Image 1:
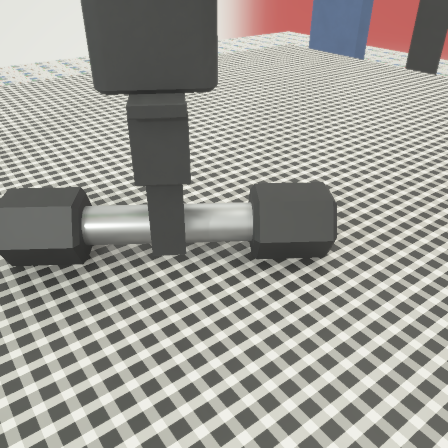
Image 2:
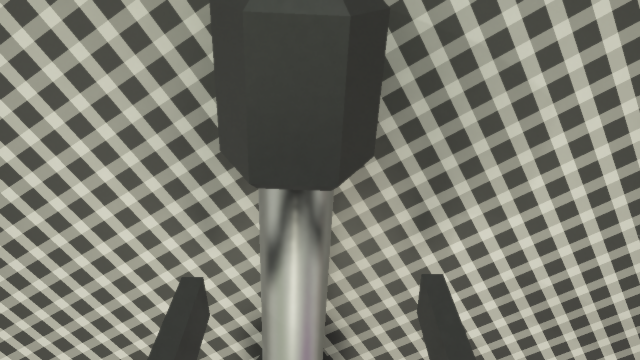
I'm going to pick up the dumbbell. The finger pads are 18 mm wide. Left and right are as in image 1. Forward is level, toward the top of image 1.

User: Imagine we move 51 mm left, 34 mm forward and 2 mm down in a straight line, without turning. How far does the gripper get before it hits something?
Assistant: About 32 mm
